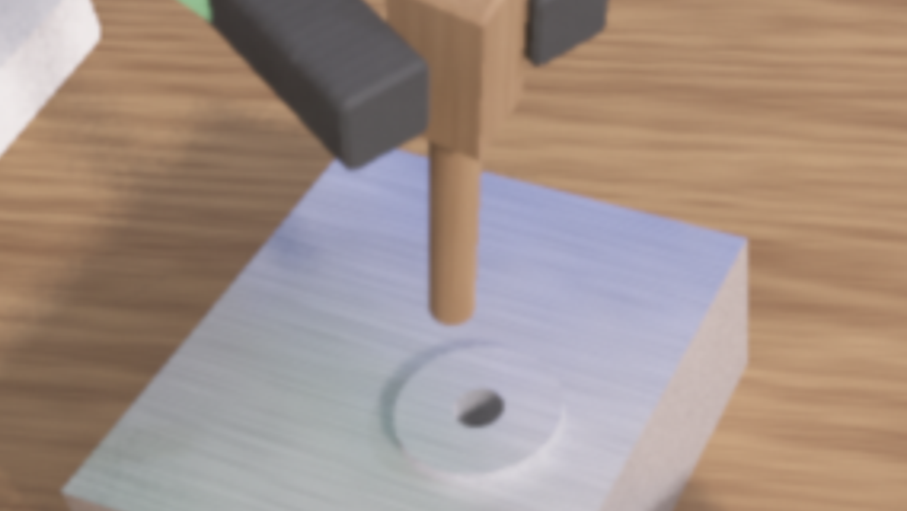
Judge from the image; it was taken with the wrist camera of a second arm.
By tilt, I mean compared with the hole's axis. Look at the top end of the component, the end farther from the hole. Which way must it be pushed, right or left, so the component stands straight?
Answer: Left
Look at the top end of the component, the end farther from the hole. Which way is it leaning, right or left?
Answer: Right
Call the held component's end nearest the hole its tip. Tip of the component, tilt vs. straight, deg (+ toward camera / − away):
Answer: -11.9°
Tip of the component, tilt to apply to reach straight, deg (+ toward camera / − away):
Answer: 11.9°
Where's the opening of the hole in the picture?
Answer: (479, 408)
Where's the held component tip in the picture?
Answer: (451, 308)
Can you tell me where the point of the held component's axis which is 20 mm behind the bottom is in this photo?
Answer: (454, 191)
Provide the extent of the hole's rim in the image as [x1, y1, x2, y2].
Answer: [452, 388, 505, 428]
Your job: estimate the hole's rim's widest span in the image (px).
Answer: 53
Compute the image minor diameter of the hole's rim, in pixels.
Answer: 39
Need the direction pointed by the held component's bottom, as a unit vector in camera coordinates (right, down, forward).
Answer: [-0.16, 0.51, 0.84]
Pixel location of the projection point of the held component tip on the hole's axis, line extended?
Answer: (458, 304)
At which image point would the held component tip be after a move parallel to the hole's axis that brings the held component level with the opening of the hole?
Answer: (472, 411)
